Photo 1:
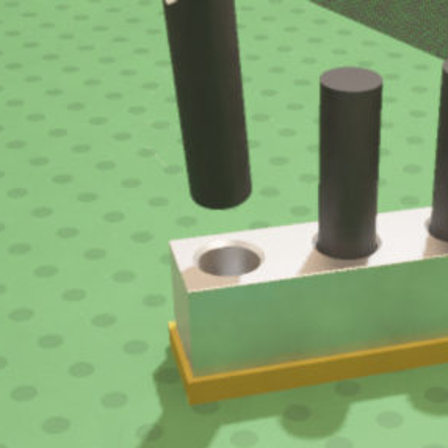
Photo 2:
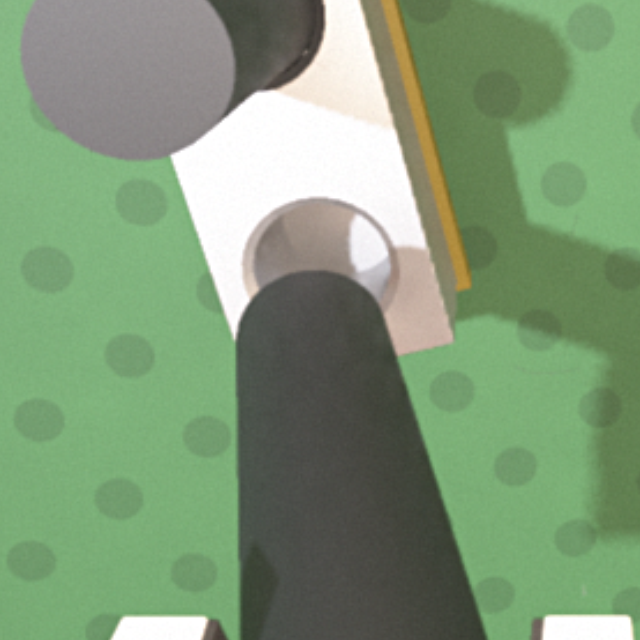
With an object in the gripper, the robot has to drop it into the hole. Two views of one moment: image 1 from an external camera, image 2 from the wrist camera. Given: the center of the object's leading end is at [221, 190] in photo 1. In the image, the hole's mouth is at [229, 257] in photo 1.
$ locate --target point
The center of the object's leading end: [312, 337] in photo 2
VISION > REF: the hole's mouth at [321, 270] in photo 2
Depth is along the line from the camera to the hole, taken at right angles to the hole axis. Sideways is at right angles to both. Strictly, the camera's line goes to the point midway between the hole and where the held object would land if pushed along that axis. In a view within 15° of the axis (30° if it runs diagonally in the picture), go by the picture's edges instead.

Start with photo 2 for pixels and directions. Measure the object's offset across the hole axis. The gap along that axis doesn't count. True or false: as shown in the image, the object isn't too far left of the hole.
True
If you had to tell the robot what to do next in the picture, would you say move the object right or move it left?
I'd say move it left.
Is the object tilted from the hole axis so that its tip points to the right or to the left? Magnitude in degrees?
Left, 11°
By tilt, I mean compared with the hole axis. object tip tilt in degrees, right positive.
-11
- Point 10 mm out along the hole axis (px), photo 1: [228, 237]
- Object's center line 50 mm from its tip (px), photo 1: [208, 83]
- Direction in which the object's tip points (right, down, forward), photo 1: [0.01, 0.68, 0.73]
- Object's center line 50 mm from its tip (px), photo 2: [336, 480]
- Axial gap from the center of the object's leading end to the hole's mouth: 33 mm
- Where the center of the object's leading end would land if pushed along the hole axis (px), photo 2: [334, 279]
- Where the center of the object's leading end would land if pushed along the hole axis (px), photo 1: [224, 260]
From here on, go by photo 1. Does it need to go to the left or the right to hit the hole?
right
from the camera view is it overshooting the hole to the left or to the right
to the left
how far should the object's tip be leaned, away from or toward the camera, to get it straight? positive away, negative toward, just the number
-11°
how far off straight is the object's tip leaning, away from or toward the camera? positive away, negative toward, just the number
+11°
